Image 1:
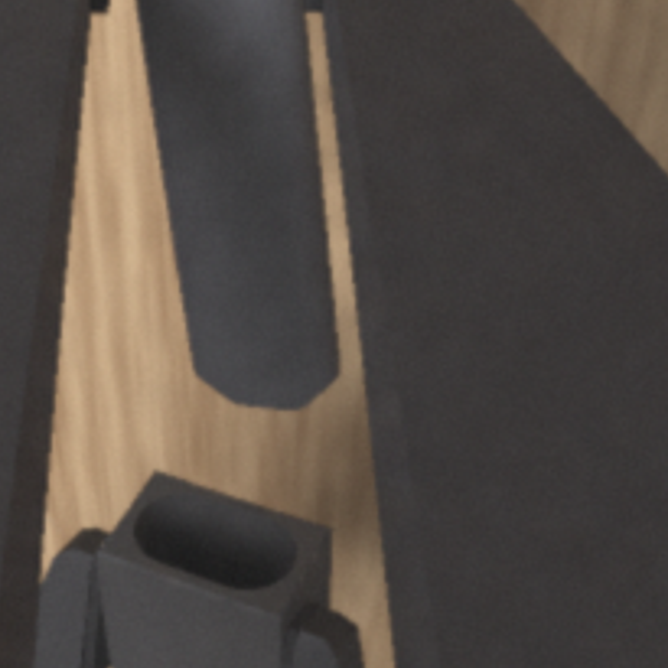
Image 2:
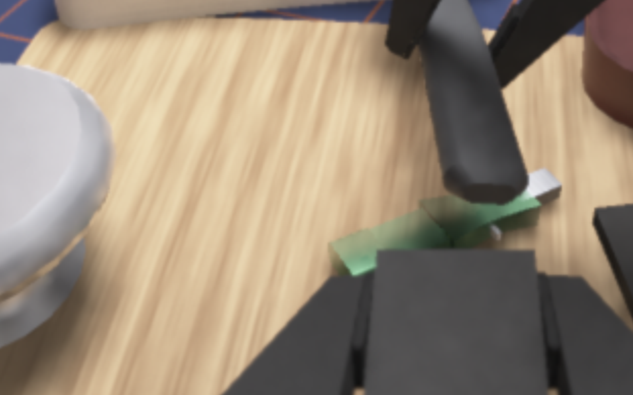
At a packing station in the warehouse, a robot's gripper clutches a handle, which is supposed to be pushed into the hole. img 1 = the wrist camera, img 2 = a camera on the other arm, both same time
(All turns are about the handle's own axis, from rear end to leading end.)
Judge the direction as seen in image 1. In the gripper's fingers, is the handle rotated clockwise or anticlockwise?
clockwise
